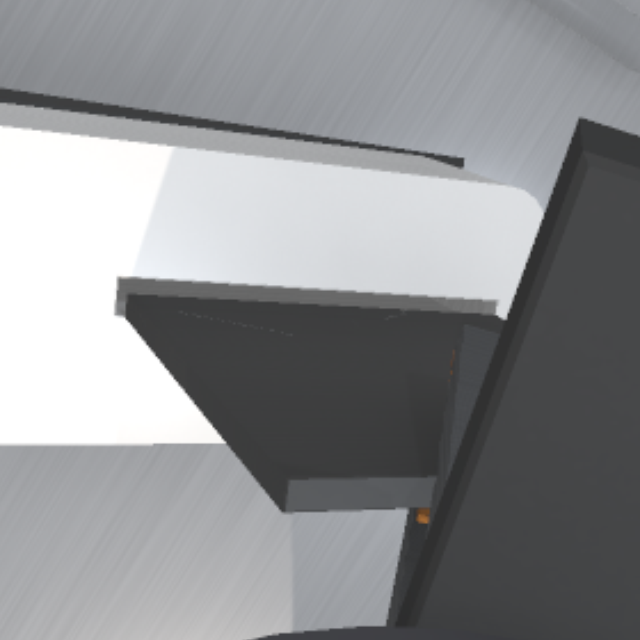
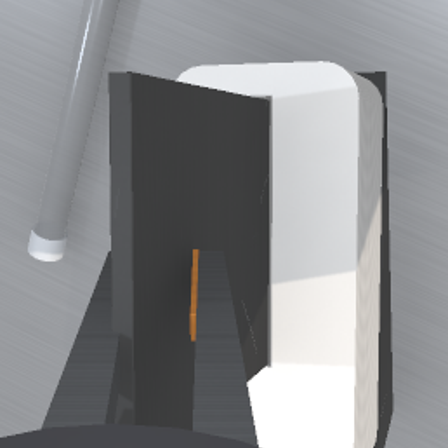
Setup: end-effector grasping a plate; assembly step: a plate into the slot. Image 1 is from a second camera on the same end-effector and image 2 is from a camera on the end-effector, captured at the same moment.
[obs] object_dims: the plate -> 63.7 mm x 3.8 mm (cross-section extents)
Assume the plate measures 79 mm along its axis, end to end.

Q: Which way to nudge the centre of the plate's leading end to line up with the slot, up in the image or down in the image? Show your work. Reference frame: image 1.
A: Leading end at (323, 315), slot at (321, 307)
Gap along the axis ≈ 1.4 mm
Pushed straight in, it lands at (321, 313)
Its miss has a component of 5.8 px down in the image
Scale that way ≈ 5.78 px/mm
Offset = 5.8 / 5.78 = 1.0 mm
So: Up
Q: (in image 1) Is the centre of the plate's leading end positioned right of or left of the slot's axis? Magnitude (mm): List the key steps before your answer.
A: Leading end at (323, 315), slot at (321, 307)
Gap along the axis ≈ 1.4 mm
Pushed straight in, it lands at (321, 313)
Its miss has a component of 0.9 px left
Scale that way ≈ 5.8 px/mm
Offset = 0.9 / 5.8 = 0.2 mm
So: Left, 0.2 mm
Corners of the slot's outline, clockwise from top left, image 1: (118, 277), (498, 301), (492, 333), (115, 315)
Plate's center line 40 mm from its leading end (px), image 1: (420, 386)
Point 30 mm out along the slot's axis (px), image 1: (390, 357)
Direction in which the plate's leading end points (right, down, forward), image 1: [-0.48, -0.27, 0.84]
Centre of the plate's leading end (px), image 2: (261, 233)
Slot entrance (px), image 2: (259, 233)
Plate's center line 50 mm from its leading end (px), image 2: (187, 258)
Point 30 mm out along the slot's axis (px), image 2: (219, 246)
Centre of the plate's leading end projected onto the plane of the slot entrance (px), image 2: (263, 233)
